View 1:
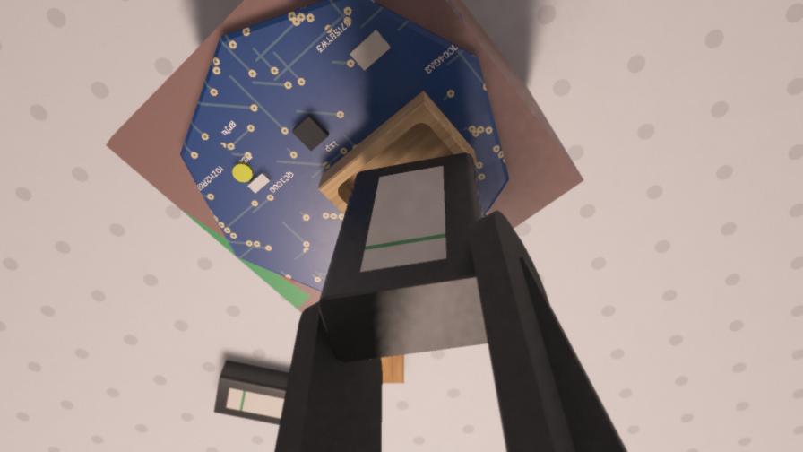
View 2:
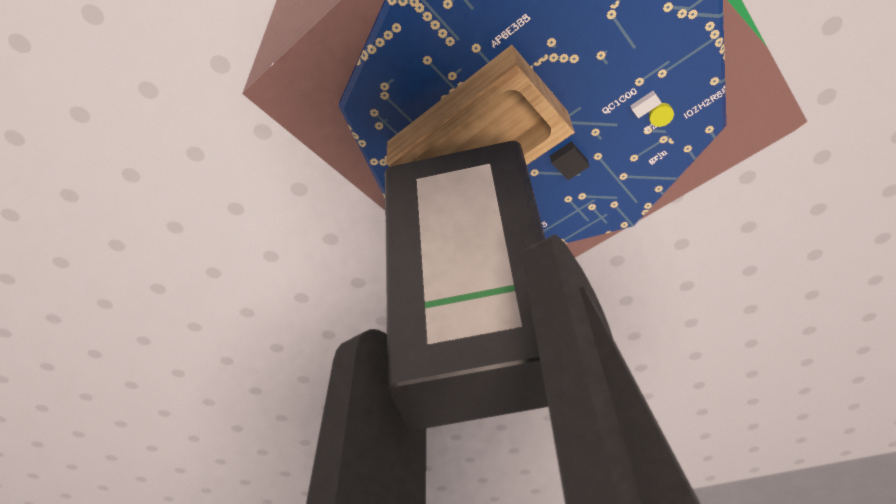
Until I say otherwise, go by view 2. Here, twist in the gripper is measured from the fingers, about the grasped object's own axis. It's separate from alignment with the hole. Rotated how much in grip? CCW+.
-21.0°
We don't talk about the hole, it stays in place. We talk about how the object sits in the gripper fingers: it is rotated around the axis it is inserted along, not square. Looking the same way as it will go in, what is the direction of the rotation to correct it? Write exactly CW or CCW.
CCW
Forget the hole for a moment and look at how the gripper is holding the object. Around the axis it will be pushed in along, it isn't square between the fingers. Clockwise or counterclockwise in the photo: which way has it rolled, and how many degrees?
clockwise, 21.0 degrees
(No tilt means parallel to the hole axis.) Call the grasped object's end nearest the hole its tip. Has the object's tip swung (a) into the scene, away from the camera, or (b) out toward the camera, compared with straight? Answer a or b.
b
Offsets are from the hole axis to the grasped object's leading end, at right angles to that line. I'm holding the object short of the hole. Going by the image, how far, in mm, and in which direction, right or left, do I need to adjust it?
4.2 mm, right
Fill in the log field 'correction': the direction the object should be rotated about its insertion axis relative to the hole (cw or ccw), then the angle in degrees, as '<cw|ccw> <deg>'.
ccw 28.7
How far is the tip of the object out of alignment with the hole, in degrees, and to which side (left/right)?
2.0 degrees, left
